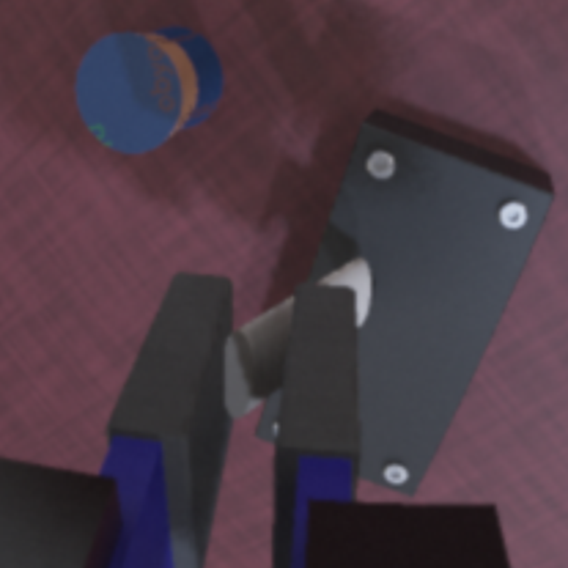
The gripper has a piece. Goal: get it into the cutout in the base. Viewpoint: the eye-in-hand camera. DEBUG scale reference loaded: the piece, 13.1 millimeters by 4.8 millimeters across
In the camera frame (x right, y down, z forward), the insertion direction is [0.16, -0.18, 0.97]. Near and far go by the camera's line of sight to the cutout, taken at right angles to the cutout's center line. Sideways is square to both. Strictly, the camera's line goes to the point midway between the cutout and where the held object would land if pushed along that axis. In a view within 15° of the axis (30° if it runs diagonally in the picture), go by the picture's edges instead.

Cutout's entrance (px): (355, 300)
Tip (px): (356, 294)
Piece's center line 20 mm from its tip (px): (301, 332)
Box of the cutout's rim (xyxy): [337, 267, 374, 331]
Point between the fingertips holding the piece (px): (262, 360)
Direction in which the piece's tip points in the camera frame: [0.39, -0.08, 0.92]
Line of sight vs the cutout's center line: 27°
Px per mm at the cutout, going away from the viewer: 5.0
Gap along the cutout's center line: 5.2 mm
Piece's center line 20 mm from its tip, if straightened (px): (331, 348)
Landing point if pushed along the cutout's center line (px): (362, 282)
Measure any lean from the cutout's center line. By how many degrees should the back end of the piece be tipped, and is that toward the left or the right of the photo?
15°, toward the right.
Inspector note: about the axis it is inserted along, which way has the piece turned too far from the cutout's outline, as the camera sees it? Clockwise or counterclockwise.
counterclockwise
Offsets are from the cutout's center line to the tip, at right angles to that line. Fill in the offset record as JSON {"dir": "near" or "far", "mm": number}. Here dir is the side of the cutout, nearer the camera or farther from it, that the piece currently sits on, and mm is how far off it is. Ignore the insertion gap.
{"dir": "near", "mm": 3.8}
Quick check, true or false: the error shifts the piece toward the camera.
True
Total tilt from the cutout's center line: 15°
